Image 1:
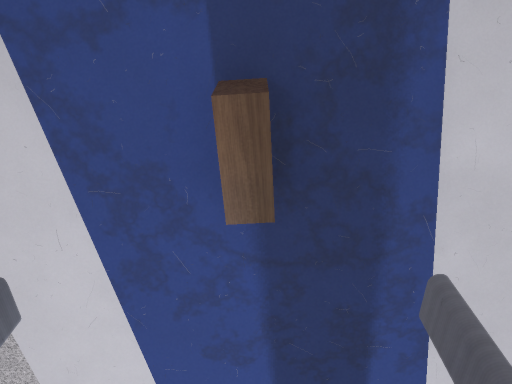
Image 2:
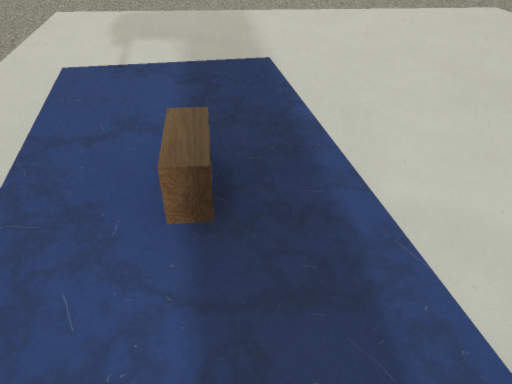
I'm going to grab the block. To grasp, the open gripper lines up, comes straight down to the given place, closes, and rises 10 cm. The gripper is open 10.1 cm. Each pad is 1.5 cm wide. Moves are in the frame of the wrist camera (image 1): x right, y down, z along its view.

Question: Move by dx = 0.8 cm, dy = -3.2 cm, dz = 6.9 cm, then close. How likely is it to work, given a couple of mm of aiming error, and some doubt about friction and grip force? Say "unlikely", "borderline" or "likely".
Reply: unlikely

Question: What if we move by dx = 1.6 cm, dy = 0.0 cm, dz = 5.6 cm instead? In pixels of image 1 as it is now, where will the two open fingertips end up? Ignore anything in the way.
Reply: (146, 257) and (397, 255)

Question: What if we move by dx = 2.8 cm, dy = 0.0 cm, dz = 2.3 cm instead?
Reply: (155, 276) and (478, 274)

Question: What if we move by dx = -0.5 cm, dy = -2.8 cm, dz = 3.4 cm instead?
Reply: (67, 187) and (362, 185)

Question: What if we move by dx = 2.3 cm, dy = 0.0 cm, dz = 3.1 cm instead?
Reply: (145, 270) and (447, 268)

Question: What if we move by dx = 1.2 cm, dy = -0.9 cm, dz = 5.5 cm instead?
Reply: (137, 235) and (390, 233)

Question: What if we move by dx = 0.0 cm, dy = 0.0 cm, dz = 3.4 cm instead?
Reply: (82, 268) and (376, 266)
